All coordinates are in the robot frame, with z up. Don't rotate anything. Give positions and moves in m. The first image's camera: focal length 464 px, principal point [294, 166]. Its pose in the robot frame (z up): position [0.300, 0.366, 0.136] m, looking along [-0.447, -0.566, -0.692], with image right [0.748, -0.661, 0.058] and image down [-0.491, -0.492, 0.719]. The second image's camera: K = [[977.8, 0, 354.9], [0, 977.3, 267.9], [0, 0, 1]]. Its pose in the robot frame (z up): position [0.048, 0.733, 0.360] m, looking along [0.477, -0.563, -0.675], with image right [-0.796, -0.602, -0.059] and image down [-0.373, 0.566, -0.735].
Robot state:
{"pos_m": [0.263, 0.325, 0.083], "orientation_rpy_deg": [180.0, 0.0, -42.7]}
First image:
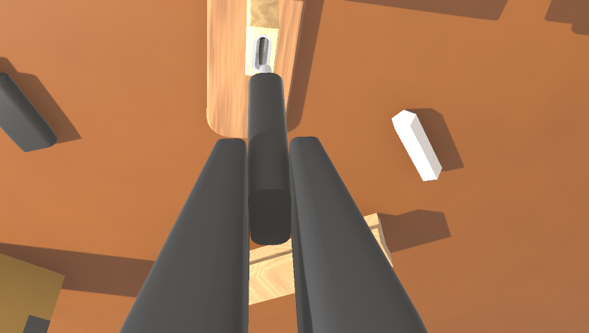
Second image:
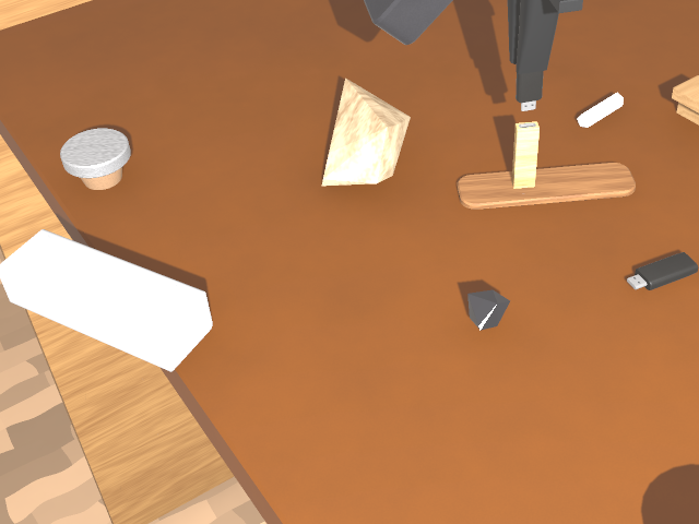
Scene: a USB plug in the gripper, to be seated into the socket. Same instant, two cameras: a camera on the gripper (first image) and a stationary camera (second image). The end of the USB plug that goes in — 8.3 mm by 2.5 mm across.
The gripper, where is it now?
[0.263, 0.325, 0.083]
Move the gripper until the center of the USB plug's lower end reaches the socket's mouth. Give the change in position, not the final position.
[0.000, 0.001, -0.010]
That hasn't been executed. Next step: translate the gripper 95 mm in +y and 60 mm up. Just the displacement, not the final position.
[0.000, 0.095, 0.060]
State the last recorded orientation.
[180.0, 0.0, -42.7]
